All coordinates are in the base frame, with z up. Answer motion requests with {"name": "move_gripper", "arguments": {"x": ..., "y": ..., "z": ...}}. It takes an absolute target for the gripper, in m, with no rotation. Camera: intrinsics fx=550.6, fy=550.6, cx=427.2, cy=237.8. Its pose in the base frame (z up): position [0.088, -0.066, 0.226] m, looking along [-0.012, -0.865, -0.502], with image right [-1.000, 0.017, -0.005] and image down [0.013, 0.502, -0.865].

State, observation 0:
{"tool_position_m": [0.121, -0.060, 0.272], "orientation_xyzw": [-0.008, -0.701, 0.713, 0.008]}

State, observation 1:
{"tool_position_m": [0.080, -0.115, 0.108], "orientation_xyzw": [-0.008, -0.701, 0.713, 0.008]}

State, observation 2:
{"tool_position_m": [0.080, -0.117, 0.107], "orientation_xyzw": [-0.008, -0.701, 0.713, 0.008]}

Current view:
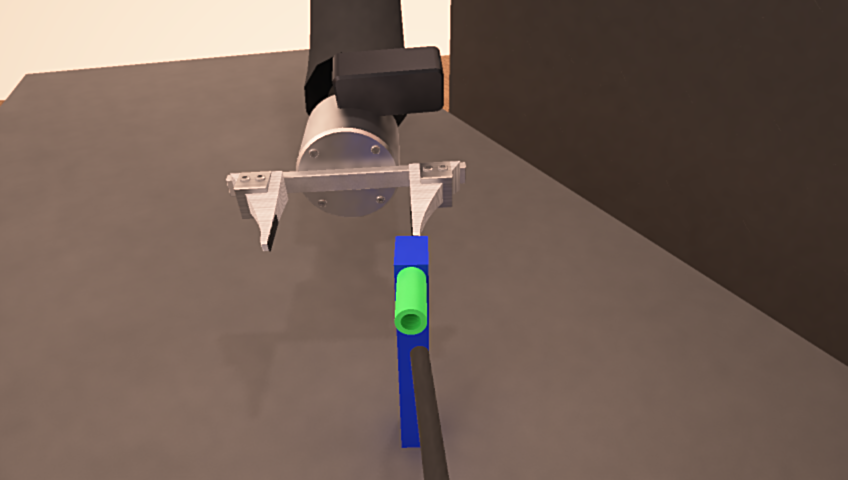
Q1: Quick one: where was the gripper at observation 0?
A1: [0.121, -0.060, 0.272]
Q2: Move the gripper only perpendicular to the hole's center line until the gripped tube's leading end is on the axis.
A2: {"name": "move_gripper", "arguments": {"x": 0.083, "y": -0.117, "z": 0.107}}
